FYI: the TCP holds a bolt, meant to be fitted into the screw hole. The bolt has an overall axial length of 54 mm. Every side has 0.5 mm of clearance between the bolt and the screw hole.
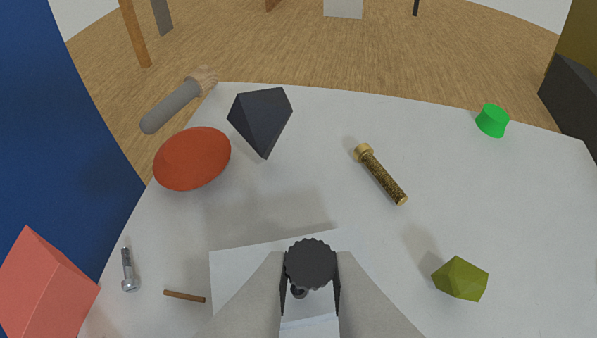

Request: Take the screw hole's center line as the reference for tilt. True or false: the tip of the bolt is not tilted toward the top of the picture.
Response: False

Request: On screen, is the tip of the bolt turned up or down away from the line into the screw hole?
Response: up

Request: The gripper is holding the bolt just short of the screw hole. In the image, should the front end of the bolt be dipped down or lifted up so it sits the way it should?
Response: down

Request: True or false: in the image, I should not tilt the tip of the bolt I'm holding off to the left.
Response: True

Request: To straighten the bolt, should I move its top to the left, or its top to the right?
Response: Top to the left

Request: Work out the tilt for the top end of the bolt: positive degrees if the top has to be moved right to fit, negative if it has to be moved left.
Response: -7.4°

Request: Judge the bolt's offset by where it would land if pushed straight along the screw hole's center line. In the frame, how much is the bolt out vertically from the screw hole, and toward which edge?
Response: 0.9 mm, toward the bottom edge

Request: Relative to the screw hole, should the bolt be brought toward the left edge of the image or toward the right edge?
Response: It should be brought toward the right edge.
